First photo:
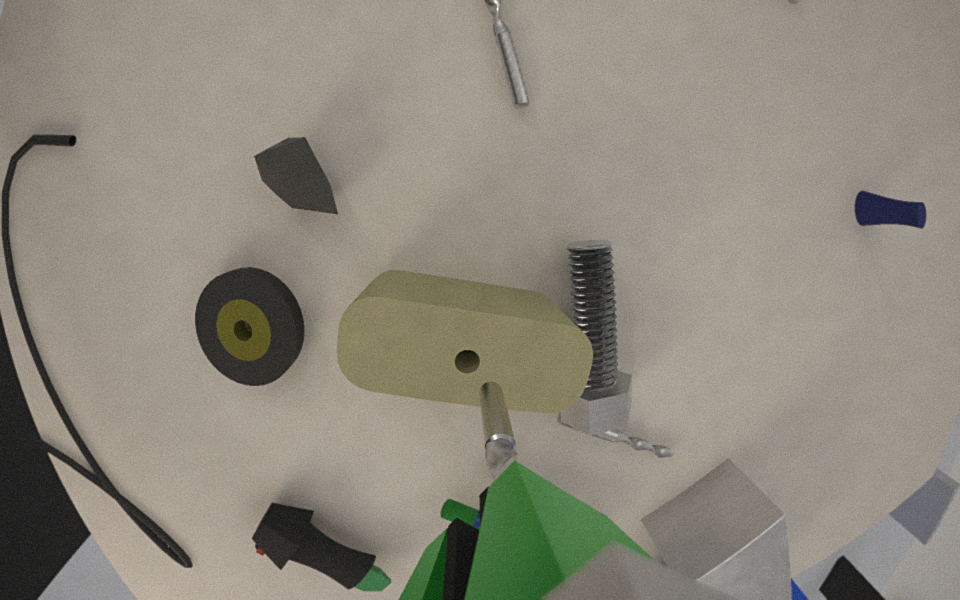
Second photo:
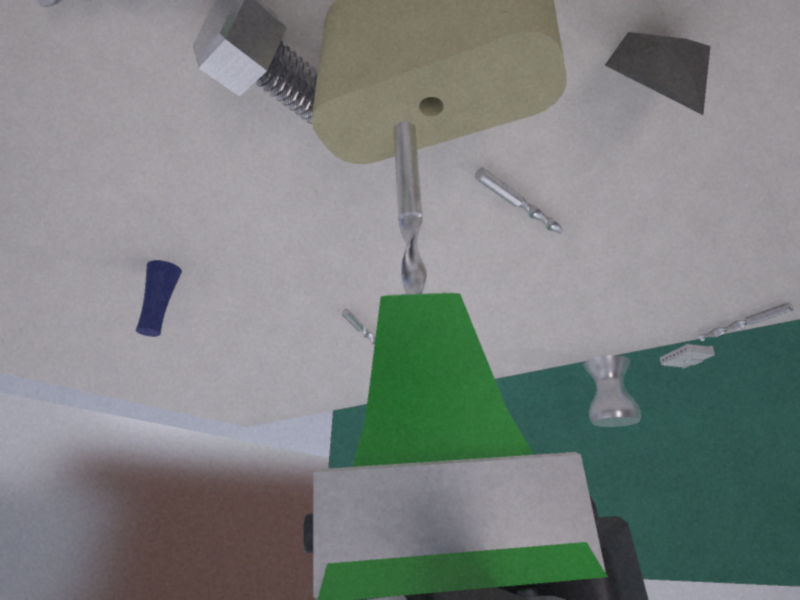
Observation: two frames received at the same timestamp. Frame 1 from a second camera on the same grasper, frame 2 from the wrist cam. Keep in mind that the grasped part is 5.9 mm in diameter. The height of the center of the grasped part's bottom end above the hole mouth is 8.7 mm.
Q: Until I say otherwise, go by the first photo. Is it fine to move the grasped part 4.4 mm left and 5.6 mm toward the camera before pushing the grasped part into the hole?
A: Not yet. Tilt the grasped part's rear end 4.3° away from the camera, pivoting on its leading end. Then make that move, and push it straight in.
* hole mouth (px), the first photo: [467, 361]
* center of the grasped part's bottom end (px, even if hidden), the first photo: [490, 391]
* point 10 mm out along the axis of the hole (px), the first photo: [469, 377]
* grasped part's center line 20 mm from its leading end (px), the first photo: [497, 428]
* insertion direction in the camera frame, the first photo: [-0.06, -0.23, 0.97]
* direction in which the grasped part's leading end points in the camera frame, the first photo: [-0.02, -0.16, 0.99]
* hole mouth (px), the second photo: [431, 106]
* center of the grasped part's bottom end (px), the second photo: [404, 127]
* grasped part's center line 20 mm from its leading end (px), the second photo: [408, 191]
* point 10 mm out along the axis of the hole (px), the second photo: [431, 134]
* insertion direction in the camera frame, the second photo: [0.02, -0.90, 0.44]
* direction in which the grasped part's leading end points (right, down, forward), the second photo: [-0.05, -0.91, 0.41]
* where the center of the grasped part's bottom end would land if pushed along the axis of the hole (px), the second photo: [405, 103]
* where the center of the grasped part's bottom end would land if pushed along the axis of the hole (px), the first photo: [487, 377]
